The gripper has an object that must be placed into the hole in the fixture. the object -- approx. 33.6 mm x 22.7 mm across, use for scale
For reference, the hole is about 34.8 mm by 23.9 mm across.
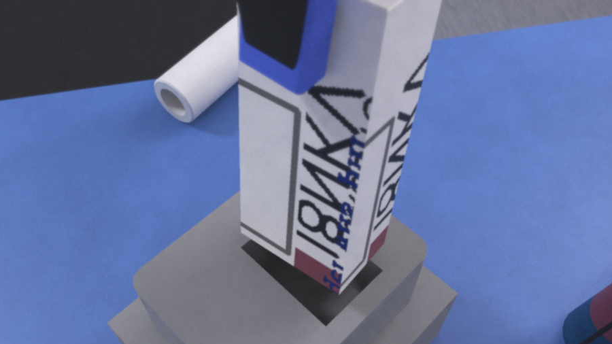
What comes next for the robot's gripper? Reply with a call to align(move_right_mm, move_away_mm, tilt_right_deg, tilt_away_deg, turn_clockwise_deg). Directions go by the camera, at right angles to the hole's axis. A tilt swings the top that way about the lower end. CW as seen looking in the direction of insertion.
align(-0.3, -2.1, -3, -11, 8)
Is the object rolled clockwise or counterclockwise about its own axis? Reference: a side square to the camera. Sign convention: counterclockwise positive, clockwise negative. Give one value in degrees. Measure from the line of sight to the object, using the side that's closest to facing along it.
-32
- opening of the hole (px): (311, 258)
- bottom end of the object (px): (312, 238)
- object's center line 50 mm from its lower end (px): (328, 93)
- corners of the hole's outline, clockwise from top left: (240, 247), (298, 199), (382, 270), (325, 326)
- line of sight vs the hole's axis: 28°
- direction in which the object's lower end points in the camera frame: [-0.07, 0.72, 0.69]
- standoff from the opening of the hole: 8.2 mm
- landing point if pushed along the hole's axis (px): (312, 252)
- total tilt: 11°
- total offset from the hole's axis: 2.1 mm
